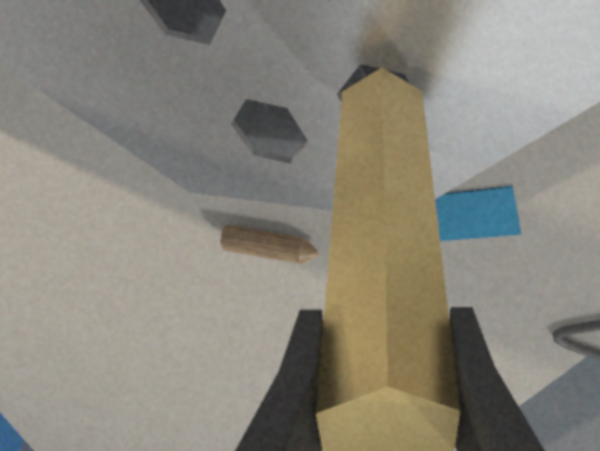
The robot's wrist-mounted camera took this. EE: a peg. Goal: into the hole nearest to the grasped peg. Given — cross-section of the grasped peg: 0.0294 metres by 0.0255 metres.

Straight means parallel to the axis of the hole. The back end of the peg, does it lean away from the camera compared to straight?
No

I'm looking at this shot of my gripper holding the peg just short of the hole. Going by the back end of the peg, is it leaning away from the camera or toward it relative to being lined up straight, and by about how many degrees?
Toward the camera, 14°

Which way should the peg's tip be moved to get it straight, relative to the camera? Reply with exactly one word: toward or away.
toward

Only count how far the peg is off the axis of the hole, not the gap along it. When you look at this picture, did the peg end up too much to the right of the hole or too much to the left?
right

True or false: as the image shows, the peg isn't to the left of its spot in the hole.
True

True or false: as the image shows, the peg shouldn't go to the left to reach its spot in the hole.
False

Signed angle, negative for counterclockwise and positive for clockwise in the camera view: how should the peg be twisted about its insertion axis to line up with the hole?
-22°

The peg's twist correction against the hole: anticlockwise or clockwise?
The twist correction is anticlockwise.

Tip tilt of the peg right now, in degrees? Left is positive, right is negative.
+8°

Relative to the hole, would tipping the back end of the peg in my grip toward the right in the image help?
No

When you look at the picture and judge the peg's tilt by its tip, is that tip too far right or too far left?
The tip is too far left.

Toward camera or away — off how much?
5 mm toward the camera.
